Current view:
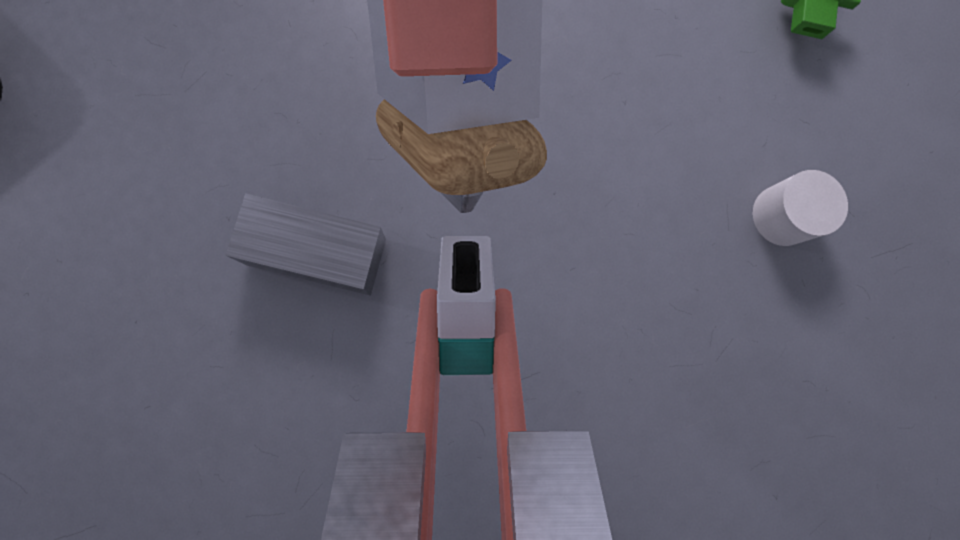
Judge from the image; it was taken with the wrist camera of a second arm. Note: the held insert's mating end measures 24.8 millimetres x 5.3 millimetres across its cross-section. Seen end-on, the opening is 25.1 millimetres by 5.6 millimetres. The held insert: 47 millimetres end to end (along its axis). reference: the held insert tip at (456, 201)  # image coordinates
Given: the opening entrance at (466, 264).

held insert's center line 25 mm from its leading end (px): (450, 99)
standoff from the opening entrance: 17.7 mm
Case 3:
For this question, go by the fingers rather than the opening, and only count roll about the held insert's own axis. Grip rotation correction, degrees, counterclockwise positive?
-22.1°
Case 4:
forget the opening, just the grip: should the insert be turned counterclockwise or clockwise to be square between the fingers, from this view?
clockwise
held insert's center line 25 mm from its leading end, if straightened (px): (454, 99)
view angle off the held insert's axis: 67.0°
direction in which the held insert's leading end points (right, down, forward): [0.03, 0.87, 0.49]
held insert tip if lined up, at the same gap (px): (465, 203)
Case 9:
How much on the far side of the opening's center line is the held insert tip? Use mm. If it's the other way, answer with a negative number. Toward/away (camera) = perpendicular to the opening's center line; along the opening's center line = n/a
+1.2
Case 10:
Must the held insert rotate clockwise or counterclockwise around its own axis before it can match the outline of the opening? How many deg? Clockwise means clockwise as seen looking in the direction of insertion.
clockwise, 22.1°
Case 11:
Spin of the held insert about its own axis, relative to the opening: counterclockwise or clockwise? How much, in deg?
counterclockwise, 22.1°
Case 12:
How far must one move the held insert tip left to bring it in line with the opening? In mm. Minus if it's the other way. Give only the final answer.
-2.4
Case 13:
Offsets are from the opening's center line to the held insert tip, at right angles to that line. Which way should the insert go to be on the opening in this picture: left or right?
right
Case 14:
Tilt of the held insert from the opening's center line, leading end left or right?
right
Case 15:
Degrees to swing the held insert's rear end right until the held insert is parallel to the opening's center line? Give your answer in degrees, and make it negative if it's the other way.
+2.0
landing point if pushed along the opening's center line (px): (456, 262)
